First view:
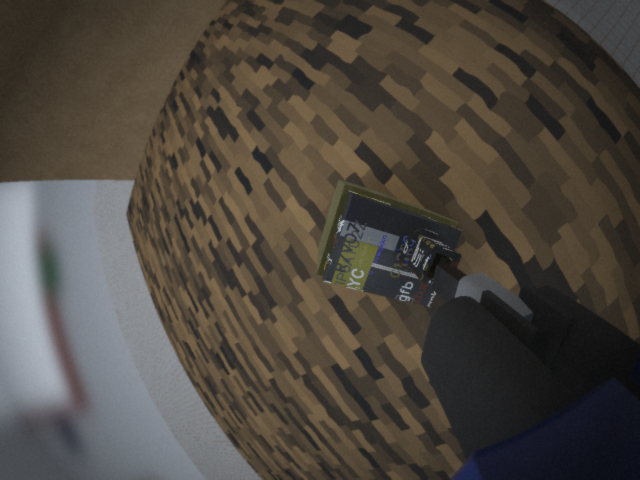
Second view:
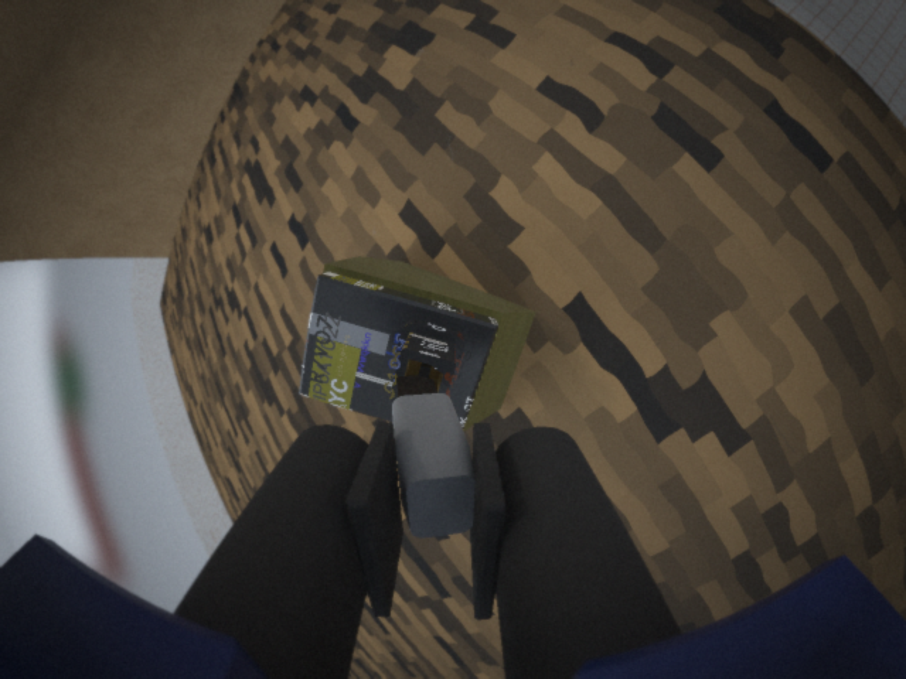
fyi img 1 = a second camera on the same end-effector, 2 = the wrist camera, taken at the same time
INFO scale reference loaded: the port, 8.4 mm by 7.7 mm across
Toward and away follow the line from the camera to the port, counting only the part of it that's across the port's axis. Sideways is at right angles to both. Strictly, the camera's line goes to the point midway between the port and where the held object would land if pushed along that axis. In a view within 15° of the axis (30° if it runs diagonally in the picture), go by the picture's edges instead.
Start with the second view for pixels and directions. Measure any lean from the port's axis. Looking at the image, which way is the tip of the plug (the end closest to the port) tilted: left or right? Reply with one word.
left
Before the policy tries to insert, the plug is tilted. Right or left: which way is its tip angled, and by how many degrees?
Left, 12 degrees
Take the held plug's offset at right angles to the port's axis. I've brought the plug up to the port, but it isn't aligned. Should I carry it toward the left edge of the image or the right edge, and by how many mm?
The right edge, 0.7 mm
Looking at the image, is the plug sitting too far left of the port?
Yes
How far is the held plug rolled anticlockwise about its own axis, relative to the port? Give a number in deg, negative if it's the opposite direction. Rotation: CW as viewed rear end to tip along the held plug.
16
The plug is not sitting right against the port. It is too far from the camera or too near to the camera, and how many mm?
Too far from the camera, by 1.1 mm.
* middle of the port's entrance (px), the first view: (441, 267)
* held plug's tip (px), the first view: (442, 275)
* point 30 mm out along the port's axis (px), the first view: (493, 317)
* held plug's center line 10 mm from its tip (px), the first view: (462, 290)
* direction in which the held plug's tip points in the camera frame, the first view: [-0.19, -0.33, 0.93]
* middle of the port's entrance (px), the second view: (421, 382)
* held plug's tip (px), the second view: (415, 393)
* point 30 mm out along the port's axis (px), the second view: (402, 469)
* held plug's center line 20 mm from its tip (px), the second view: (428, 453)
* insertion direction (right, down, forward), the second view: [0.01, -0.28, 0.96]
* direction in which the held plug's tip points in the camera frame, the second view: [-0.19, -0.33, 0.93]
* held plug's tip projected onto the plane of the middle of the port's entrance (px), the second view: (417, 386)
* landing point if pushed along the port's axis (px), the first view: (438, 270)
